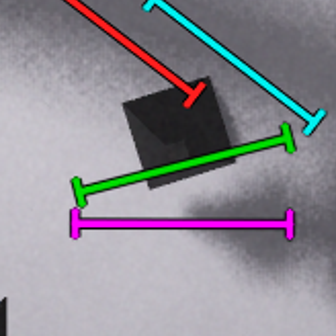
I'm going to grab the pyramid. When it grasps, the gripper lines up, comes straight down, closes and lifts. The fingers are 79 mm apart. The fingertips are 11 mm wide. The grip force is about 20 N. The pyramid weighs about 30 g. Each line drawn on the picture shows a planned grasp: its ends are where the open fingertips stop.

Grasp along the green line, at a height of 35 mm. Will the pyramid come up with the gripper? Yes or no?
Yes
